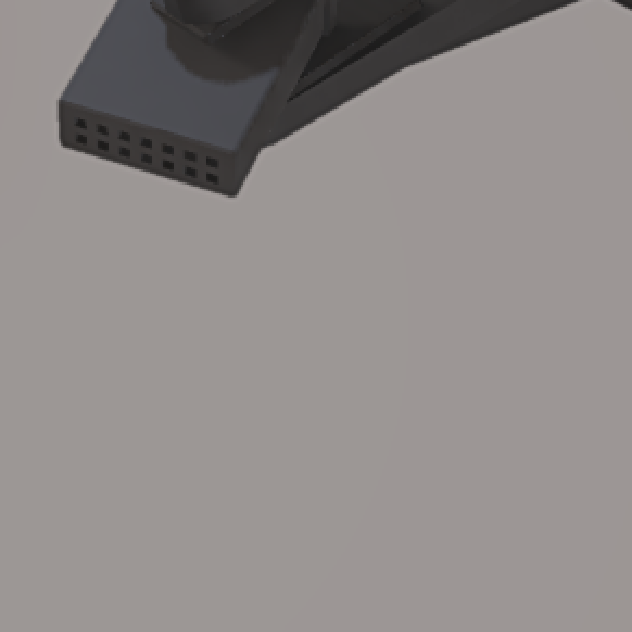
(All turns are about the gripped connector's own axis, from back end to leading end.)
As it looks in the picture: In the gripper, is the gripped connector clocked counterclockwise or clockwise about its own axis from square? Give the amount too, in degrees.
18° clockwise

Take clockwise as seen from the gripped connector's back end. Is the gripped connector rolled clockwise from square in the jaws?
No

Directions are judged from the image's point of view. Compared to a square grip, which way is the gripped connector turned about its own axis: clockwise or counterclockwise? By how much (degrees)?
18° clockwise

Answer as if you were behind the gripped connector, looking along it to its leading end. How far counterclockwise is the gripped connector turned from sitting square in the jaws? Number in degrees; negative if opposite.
+18
